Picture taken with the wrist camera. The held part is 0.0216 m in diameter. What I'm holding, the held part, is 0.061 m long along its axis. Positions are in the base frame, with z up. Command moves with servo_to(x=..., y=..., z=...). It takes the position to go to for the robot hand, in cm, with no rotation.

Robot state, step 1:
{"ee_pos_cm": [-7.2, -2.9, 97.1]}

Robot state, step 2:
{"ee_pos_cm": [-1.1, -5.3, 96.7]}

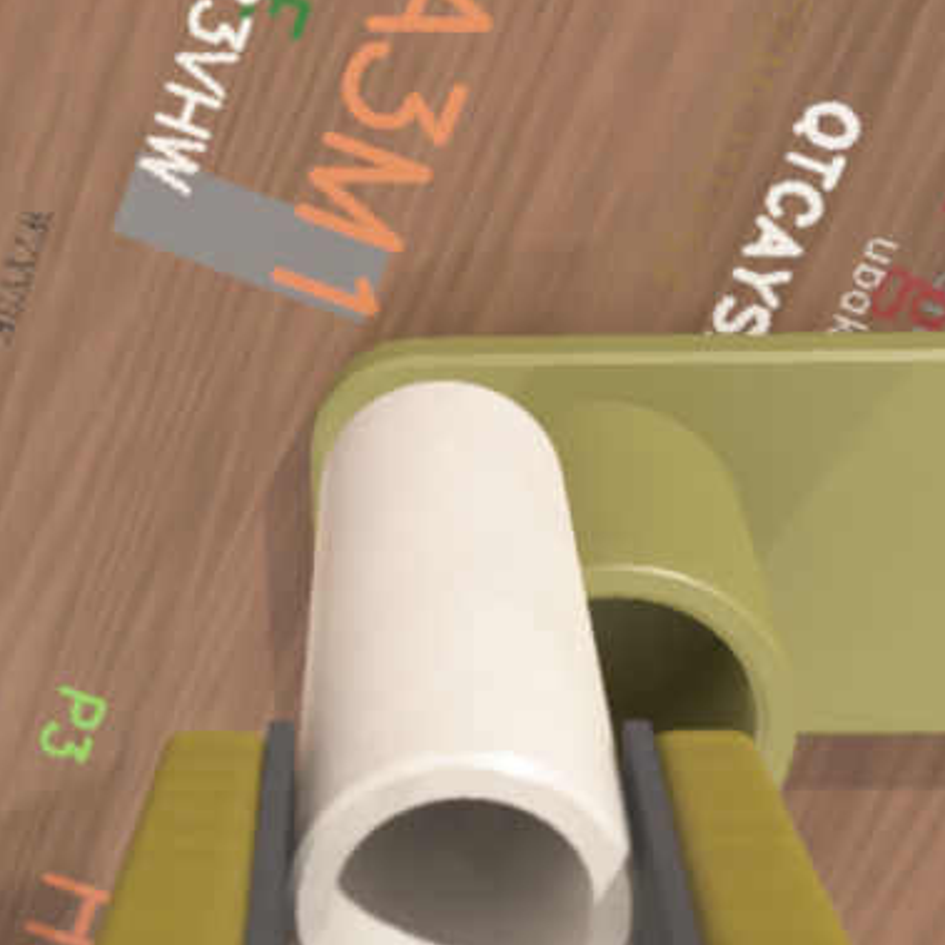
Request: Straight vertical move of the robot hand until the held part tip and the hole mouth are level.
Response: servo_to(x=-1.1, y=-5.3, z=96.4)
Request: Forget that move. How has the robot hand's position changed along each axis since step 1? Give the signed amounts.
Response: [6.1, -2.4, -0.4]
